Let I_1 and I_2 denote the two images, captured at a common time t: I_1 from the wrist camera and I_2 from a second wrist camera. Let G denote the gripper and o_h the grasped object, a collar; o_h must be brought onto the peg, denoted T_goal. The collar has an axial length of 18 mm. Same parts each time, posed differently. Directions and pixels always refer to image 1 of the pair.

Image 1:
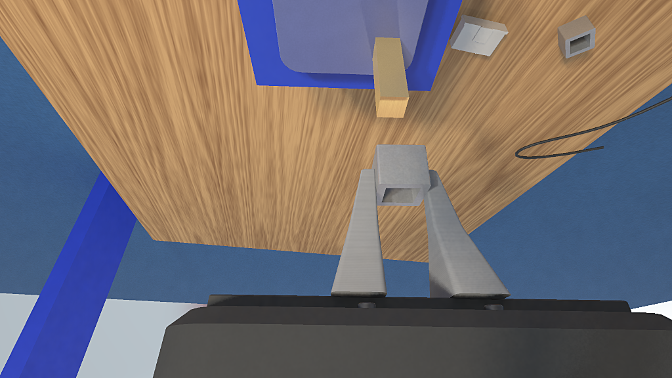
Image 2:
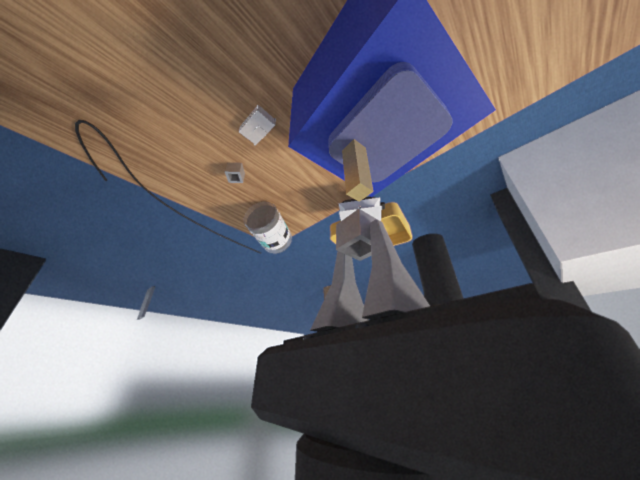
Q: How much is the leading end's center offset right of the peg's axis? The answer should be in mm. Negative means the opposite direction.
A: 0
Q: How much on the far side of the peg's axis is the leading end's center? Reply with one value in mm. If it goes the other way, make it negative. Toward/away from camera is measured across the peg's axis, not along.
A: 4
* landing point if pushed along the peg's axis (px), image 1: (392, 113)
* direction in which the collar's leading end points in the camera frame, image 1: [0.01, -0.89, 0.46]

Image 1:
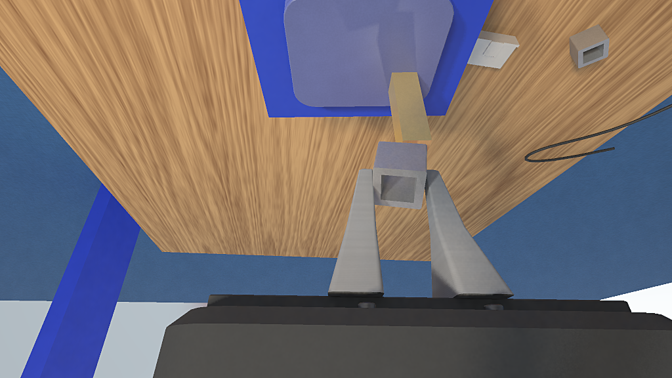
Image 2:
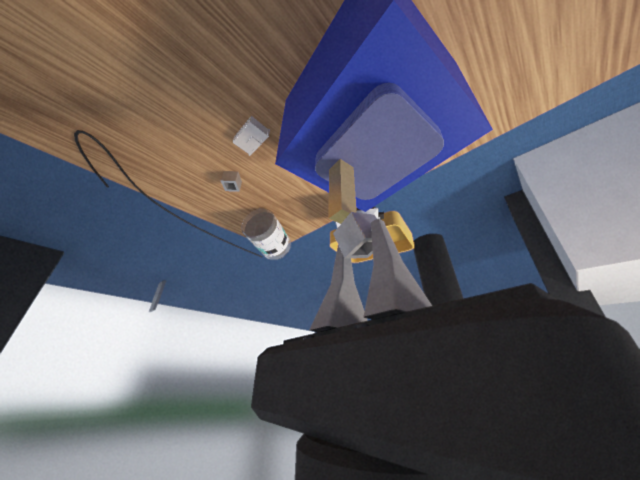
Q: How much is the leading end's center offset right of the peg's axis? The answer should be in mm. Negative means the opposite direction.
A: -7
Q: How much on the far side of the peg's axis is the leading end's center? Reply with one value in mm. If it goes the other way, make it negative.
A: -4
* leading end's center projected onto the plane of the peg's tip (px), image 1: (398, 146)
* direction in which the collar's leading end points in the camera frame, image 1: [0.21, -0.66, 0.72]

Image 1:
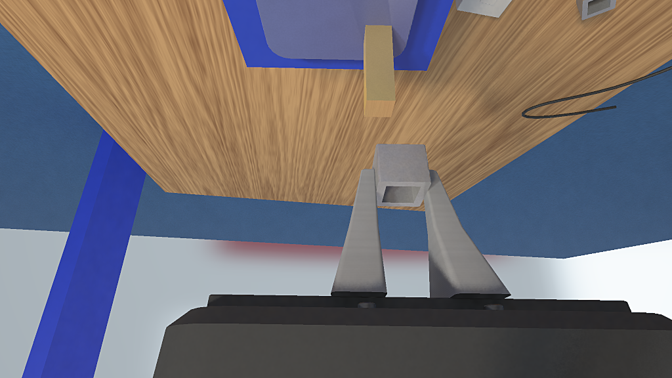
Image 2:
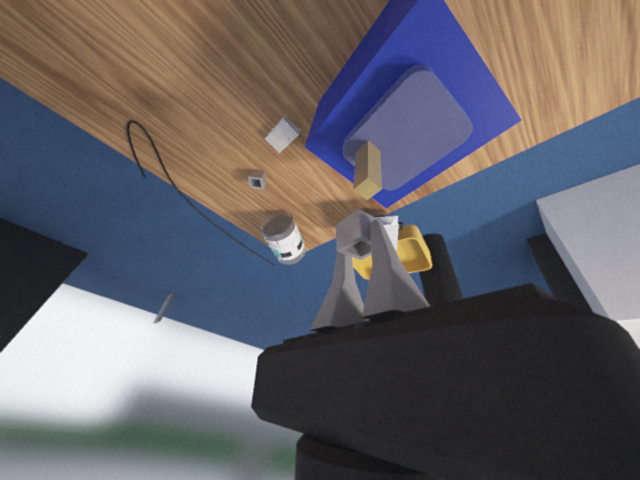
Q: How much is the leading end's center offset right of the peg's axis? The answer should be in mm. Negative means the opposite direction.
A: 7
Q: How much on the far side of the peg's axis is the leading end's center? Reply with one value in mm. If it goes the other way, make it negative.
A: 1
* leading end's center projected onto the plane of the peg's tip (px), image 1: (394, 109)
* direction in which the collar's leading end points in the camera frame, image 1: [0.01, -0.86, 0.51]
